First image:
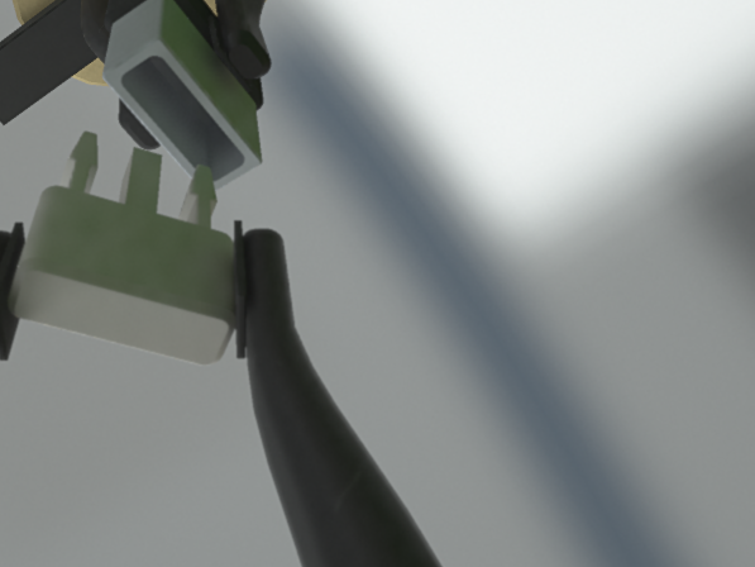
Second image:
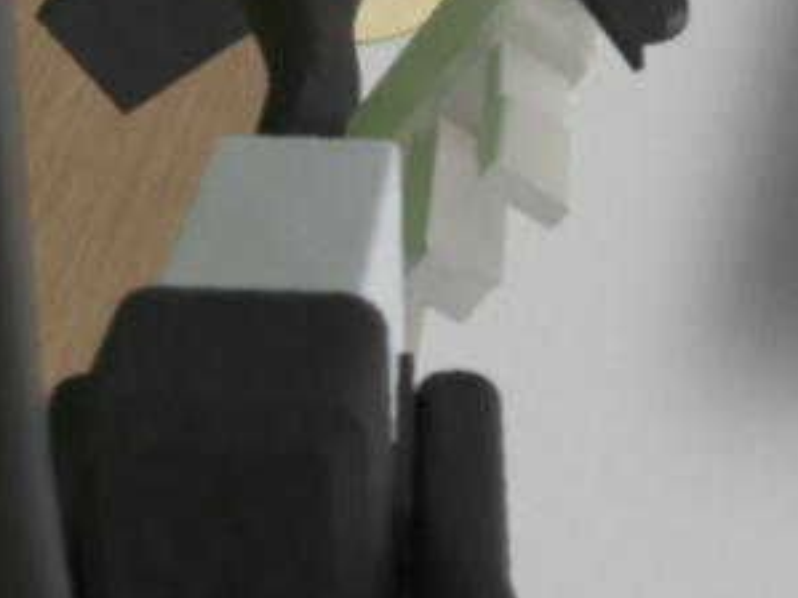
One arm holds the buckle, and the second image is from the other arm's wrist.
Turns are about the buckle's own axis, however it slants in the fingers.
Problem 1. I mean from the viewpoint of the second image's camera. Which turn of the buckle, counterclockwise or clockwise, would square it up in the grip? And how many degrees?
Clockwise, 19.4°
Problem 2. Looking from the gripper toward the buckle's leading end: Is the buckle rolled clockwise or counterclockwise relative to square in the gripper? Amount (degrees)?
Clockwise, 19.4°
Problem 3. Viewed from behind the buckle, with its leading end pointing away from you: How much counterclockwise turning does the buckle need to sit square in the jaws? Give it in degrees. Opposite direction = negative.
19.4
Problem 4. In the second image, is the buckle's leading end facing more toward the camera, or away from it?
Toward
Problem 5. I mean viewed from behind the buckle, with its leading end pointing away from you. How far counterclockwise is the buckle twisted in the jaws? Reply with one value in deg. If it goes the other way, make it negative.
-19.4
